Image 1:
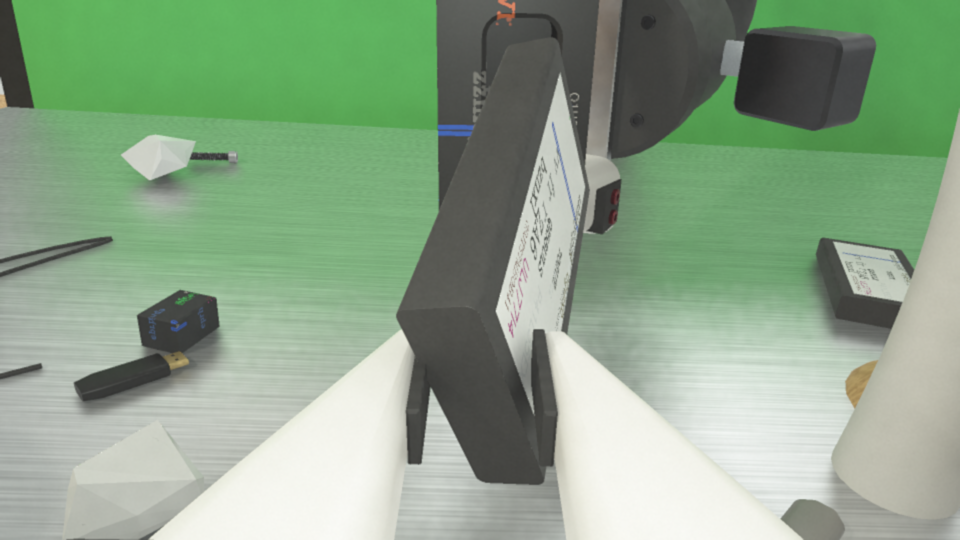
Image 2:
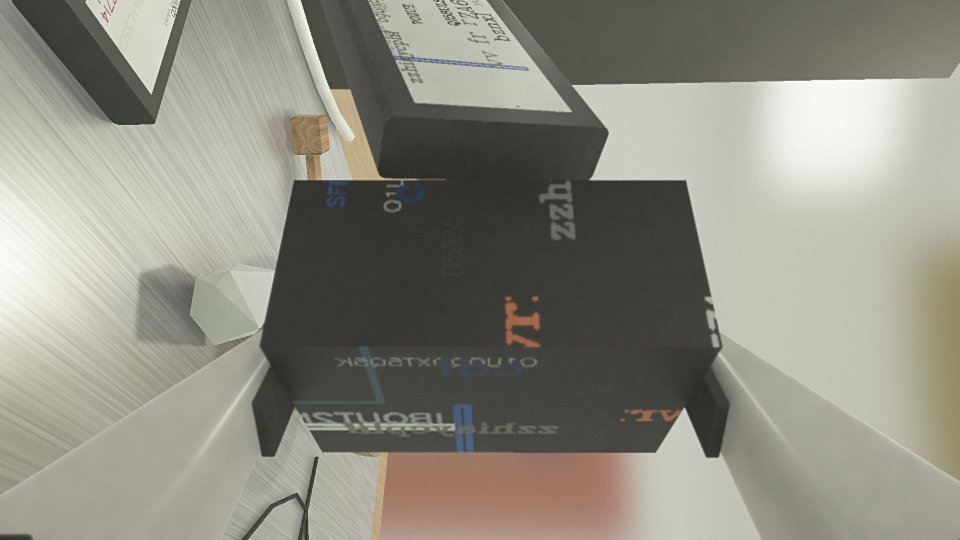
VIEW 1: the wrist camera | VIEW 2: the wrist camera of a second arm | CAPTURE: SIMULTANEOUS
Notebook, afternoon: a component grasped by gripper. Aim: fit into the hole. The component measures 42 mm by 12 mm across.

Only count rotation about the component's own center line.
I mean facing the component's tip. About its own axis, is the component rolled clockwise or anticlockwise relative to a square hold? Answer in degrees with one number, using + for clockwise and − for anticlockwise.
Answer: 17
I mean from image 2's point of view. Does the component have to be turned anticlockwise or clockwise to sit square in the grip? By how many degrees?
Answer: 17° anticlockwise
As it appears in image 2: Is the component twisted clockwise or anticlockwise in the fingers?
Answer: Clockwise
